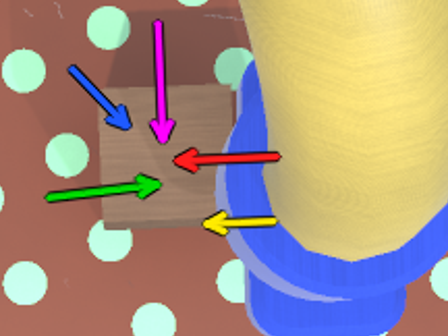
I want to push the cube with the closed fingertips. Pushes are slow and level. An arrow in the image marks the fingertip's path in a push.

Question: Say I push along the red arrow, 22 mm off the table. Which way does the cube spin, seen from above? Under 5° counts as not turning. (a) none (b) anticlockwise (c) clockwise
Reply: a
